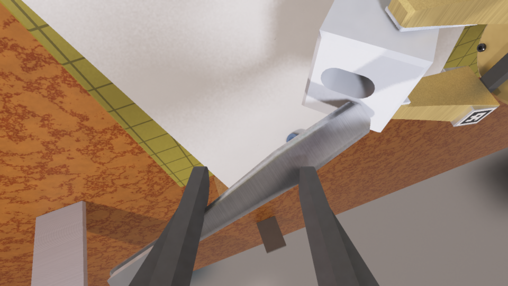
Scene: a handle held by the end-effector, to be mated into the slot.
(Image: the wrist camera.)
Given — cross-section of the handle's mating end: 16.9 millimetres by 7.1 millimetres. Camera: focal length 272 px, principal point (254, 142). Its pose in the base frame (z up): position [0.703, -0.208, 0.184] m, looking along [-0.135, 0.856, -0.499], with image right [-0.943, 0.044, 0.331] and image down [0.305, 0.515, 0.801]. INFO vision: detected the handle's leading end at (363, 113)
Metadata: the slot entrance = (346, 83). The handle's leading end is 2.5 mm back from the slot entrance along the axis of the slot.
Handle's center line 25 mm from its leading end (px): (323, 141)
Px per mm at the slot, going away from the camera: 1.7
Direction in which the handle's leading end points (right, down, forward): [0.81, -0.52, 0.28]
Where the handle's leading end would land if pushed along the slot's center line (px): (364, 109)
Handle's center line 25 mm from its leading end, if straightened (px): (349, 157)
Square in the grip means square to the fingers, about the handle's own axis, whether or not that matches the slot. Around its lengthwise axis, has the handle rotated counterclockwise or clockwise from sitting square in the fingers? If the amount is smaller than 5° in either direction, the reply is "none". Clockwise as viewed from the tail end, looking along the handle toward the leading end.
Clockwise
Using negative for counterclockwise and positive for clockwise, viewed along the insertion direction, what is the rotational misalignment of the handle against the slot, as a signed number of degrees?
+24.8°
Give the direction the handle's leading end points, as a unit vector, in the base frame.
[-0.96, 0.01, -0.28]
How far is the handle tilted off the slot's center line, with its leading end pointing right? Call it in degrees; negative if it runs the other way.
29.4
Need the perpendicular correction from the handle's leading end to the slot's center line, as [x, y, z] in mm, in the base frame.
[8.3, -12.4, -8.0]
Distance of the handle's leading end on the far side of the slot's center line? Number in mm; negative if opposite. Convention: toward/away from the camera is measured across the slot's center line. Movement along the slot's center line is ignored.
12.9
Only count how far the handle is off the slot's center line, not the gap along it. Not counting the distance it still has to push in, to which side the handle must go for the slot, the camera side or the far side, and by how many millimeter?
To the camera side, 12.9 mm.
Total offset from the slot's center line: 17.0 mm
